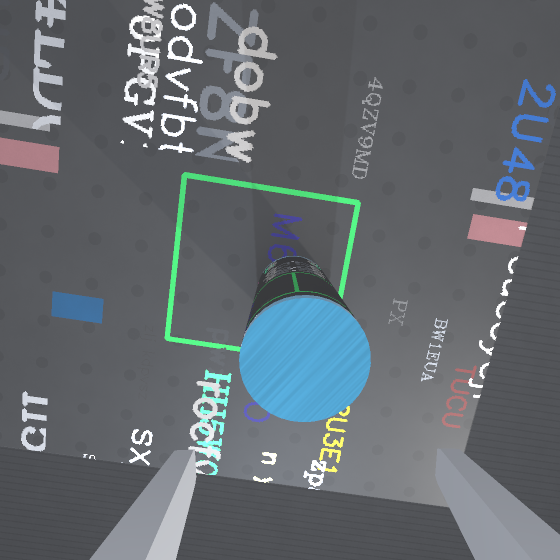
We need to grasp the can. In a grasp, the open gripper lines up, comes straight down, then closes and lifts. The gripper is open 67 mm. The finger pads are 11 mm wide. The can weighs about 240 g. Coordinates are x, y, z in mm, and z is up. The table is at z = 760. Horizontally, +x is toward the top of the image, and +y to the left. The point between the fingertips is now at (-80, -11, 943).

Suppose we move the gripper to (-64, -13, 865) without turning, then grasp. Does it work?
Yes
